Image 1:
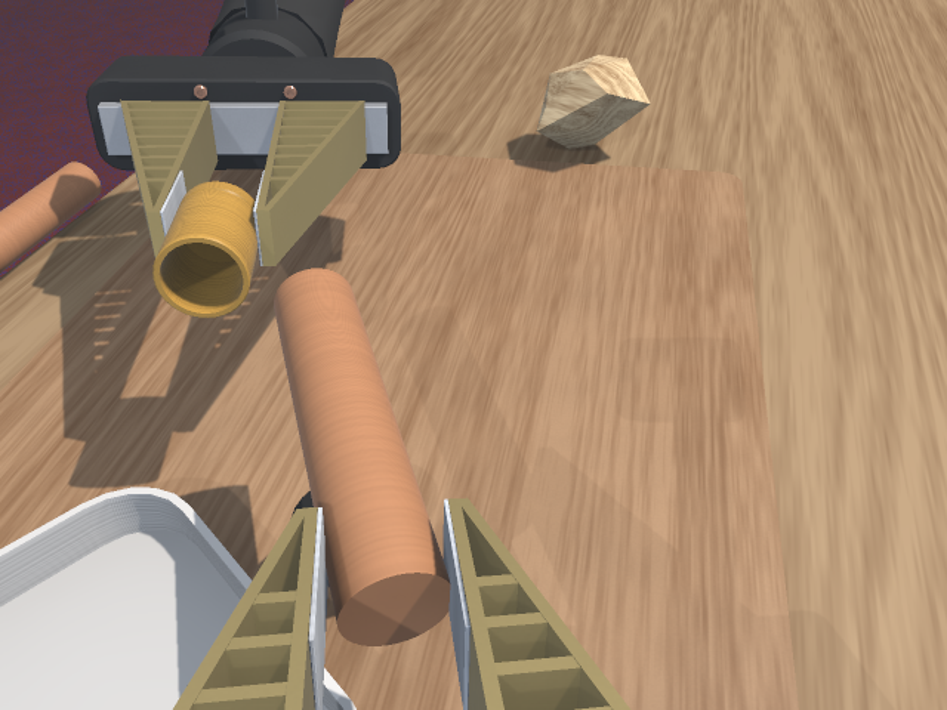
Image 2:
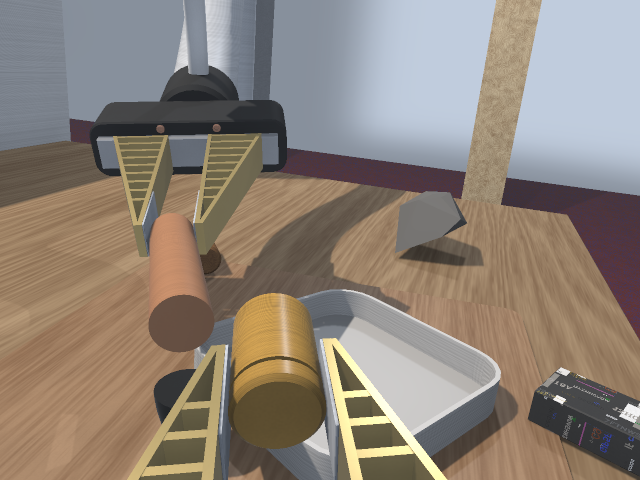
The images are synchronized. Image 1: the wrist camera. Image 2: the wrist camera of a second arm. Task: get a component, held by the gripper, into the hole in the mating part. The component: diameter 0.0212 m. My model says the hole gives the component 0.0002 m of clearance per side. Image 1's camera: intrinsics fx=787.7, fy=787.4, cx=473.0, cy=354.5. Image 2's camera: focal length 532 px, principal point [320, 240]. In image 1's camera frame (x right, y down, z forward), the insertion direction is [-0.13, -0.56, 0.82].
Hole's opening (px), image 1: [201, 279]
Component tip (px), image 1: [314, 302]
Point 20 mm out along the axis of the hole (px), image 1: [189, 317]
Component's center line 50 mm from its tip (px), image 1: [348, 430]
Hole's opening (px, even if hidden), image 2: [273, 326]
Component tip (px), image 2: [181, 324]
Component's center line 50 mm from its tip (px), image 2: [176, 268]
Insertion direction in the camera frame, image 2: [0.11, 0.42, -0.90]
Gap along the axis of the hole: 9.0 mm
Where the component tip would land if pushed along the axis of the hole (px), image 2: [178, 340]
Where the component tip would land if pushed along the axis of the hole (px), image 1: [315, 285]

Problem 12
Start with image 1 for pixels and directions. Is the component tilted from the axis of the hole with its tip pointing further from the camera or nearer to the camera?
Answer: Nearer

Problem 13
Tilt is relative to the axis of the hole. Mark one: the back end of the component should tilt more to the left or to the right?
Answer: left

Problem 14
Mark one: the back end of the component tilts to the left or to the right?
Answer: right

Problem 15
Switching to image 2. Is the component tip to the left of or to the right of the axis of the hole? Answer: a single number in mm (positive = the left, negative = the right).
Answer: 29.2

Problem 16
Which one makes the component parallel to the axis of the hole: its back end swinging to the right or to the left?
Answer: Right

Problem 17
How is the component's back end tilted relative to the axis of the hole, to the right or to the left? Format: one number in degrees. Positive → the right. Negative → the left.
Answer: -9
